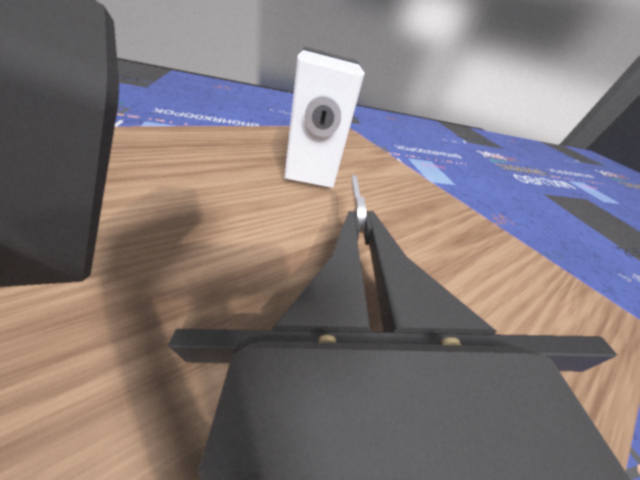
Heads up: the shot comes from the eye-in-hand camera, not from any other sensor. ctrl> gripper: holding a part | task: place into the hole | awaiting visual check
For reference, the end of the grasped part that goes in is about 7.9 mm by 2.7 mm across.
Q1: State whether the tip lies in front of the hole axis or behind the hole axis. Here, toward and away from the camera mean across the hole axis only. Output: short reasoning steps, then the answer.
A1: Tip at x=353, y=178, hole at x=323, y=117
Gap along the axis ≈ 11.6 mm
Pushed straight in, it lands at x=352, y=170
Its miss has a component of 56.0 px away from the viewer
Scale that way ≈ 1.52 px/mm
Offset = 56.0 / 1.52 = 36.8 mm
=> Behind
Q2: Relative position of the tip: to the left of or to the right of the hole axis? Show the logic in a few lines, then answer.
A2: Tip at x=353, y=178, hole at x=323, y=117
Gap along the axis ≈ 11.6 mm
Pushed straight in, it lands at x=352, y=170
Its miss has a component of 24.8 px to the right
Scale that way ≈ 1.53 px/mm
Offset = 24.8 / 1.53 = 16.2 mm
=> Right
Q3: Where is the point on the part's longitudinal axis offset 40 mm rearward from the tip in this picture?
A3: x=359, y=215
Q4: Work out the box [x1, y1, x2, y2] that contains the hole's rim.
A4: [319, 109, 327, 125]
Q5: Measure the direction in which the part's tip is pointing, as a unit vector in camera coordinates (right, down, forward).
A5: [0.03, -0.68, 0.73]
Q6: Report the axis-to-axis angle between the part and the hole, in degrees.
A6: 0°
